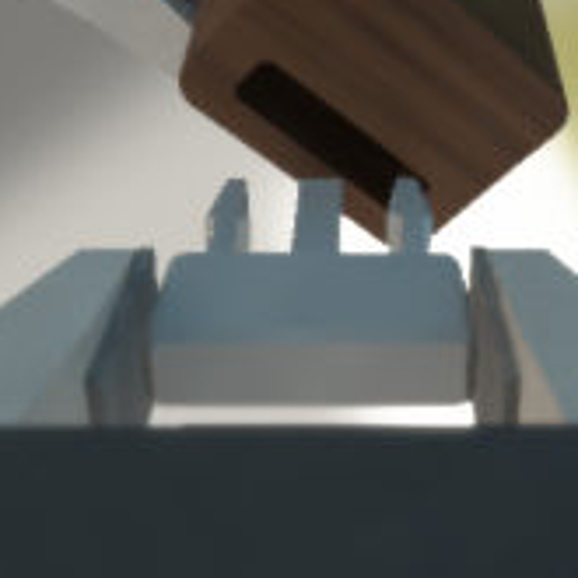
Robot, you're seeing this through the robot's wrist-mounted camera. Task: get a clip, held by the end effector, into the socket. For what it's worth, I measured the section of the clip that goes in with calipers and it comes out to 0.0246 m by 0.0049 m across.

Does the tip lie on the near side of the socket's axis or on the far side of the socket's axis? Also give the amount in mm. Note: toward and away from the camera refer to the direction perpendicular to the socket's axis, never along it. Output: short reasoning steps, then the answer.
Tip at (321, 197), socket at (334, 140)
Gap along the axis ≈ 2.6 mm
Pushed straight in, it lands at (321, 185)
Its miss has a component of 45.3 px to the far side
Scale that way ≈ 7.15 px/mm
Offset = 45.3 / 7.15 = 6.3 mm
Answer: 6.3 mm to the far side

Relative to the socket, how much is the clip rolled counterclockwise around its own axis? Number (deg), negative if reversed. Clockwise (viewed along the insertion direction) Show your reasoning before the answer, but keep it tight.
Across its tip, its midline runs from (226, 198) to (416, 197)
Matched to the socket, that would run from (248, 137) to (390, 255)
So it's rolled about 42° counterclockwise
Answer: 42

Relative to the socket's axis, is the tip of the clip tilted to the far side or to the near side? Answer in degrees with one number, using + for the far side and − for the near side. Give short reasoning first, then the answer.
Tip at (321, 197)
30 mm back along its center line: (313, 306)
If it were straight, that would be at (309, 372)
The difference has a component of 59.0 px to the near side
At about 7.83 px/mm, that's 59.0 / 7.83 = 7.5 mm
Its back end leans asin(7.5 / 30) = 14° that way, so its tip points to the far side
Answer: 14

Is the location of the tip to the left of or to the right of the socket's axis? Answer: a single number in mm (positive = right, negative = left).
-1.1

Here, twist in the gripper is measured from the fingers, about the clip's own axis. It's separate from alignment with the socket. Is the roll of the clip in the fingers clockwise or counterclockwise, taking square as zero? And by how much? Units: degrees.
0°
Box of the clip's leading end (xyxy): [225, 177, 416, 217]
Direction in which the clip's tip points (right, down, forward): [-0.02, -0.51, 0.86]
